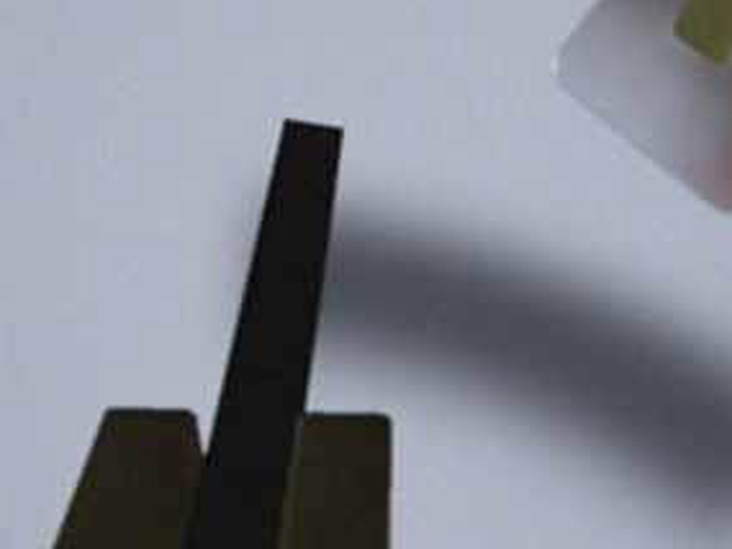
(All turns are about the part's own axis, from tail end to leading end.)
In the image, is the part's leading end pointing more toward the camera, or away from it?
away
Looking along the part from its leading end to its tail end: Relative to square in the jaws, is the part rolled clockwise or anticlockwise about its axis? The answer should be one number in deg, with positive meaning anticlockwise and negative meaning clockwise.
+9
